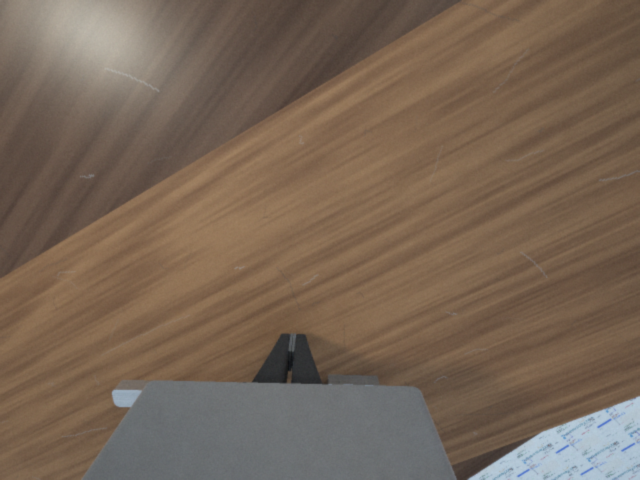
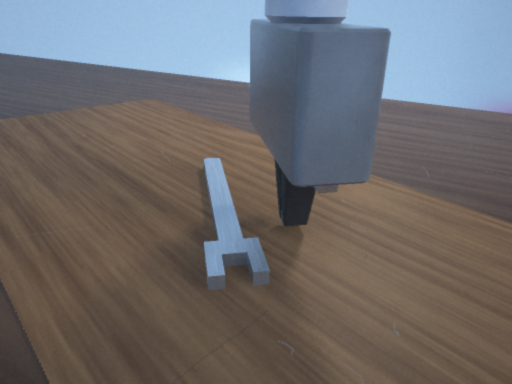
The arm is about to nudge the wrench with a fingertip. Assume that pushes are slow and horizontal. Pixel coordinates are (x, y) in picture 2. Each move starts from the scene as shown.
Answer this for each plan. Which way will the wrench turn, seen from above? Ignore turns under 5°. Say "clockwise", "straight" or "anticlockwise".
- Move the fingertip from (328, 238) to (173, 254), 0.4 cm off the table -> clockwise
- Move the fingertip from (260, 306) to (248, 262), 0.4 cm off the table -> straight
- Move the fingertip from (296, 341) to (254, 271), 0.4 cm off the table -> straight
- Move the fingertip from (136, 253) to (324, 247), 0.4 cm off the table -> anticlockwise
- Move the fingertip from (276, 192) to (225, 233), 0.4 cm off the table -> clockwise
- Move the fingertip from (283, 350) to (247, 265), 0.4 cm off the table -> straight
